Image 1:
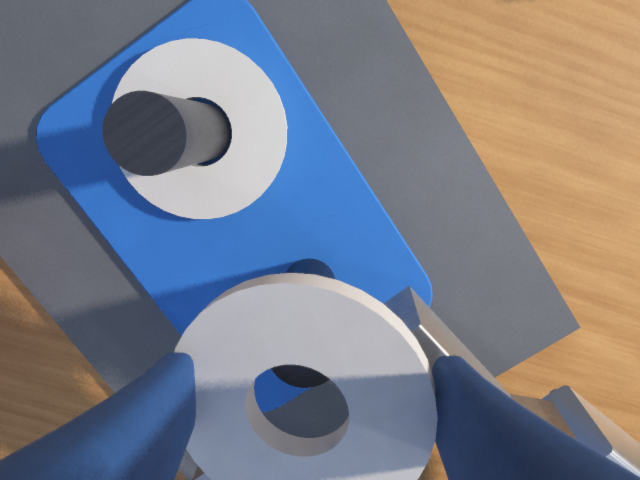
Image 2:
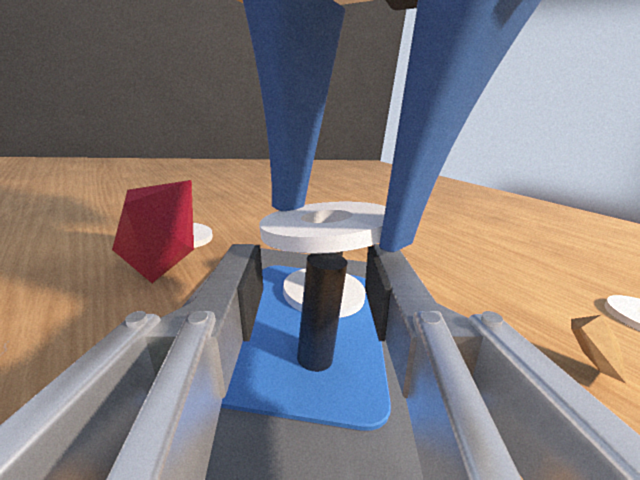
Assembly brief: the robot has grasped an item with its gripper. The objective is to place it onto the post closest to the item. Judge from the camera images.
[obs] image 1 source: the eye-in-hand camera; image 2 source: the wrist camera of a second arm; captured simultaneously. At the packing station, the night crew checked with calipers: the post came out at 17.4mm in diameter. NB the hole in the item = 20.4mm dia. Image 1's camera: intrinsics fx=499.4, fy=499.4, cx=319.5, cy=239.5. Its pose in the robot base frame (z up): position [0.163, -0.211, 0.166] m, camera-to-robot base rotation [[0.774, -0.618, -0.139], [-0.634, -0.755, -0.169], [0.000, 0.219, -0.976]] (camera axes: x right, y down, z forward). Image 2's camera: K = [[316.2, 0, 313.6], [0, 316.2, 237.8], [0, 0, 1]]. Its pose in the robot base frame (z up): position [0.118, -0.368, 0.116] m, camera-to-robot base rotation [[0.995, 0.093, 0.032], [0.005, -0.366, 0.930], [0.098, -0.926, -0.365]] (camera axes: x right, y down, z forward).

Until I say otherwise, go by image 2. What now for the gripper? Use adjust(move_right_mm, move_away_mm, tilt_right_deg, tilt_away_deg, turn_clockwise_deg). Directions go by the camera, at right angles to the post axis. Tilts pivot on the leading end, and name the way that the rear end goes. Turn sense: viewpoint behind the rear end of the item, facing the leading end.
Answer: adjust(1.4, 1.9, 11, -3, 0)
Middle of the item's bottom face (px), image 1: [302, 395]
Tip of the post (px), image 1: [304, 353]
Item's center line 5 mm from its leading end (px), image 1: [297, 409]
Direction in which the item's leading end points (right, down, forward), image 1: [0.18, -0.28, 0.94]
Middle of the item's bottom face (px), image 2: [327, 229]
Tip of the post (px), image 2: [327, 260]
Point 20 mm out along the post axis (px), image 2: [332, 214]
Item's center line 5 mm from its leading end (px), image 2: [326, 217]
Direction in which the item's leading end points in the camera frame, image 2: [0.08, 0.95, 0.31]
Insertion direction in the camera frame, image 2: [-0.10, 0.93, 0.37]
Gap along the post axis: 14.2 mm
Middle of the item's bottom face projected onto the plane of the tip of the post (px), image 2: [323, 261]
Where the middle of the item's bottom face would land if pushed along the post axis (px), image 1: [304, 362]

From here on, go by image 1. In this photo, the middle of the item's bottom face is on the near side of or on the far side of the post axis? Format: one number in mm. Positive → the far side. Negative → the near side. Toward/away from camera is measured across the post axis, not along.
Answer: 2.4

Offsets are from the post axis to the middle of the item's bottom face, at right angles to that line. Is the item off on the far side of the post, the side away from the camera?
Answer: Yes
